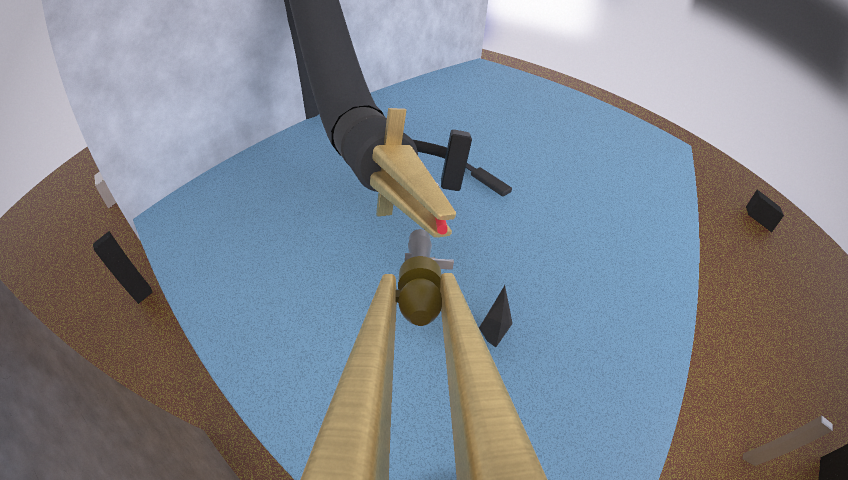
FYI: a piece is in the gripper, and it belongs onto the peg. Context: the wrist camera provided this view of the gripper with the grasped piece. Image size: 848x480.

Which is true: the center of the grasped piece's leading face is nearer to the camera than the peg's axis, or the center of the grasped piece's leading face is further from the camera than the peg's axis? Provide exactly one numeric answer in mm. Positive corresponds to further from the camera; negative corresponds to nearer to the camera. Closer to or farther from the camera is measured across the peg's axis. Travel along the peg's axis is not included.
-20

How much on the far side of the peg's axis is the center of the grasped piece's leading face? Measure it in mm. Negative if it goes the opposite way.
-20

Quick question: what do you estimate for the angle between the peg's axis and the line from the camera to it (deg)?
24

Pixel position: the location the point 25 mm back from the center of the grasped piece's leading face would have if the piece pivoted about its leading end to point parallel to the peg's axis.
(420, 261)

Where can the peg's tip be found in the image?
(442, 229)

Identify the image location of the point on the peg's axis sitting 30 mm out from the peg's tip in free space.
(446, 249)

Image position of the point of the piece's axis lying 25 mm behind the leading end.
(420, 263)

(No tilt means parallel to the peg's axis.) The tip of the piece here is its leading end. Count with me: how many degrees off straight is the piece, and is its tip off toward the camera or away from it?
3 degrees, toward the camera.

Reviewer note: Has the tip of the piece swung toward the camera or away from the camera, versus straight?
The tip has swung 3° toward the camera.

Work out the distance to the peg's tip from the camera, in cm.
23.2 cm

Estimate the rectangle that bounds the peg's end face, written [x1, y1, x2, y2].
[437, 224, 447, 234]

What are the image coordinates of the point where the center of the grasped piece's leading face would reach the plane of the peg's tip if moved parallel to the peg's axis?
(418, 205)

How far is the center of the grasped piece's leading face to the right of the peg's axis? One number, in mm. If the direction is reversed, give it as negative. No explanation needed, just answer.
-14

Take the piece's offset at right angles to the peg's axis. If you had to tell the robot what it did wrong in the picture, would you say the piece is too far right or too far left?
I'd say it's too far left.

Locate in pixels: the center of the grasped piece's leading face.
(419, 238)

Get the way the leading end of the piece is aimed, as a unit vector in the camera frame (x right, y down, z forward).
[-0.02, -0.47, 0.88]

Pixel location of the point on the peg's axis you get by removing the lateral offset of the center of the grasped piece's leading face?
(449, 267)
